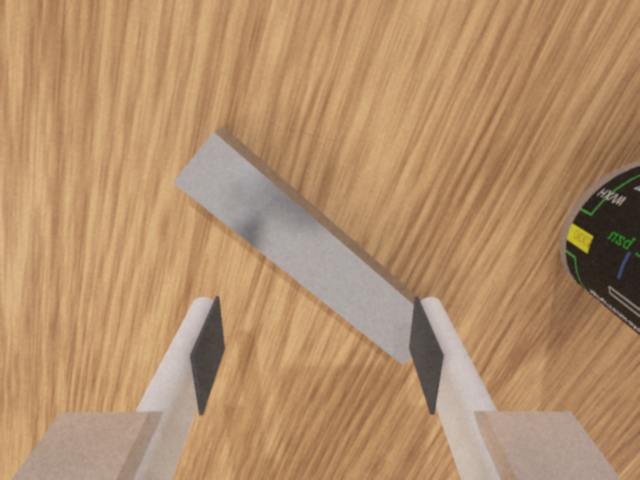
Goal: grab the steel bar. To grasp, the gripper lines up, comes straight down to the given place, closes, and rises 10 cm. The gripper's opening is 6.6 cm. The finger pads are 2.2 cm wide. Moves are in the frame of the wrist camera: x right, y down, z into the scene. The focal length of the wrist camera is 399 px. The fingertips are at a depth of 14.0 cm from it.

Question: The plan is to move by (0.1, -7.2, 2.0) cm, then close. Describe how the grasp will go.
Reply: A finger hits the steel bar on the way in.

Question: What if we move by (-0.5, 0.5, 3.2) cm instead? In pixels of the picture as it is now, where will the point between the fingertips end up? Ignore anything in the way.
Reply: (305, 317)

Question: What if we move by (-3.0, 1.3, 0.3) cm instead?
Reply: (231, 358)

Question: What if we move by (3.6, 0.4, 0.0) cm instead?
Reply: (419, 333)

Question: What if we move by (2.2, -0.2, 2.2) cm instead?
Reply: (371, 306)

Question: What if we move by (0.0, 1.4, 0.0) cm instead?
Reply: (317, 362)

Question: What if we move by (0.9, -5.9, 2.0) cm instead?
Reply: (339, 164)
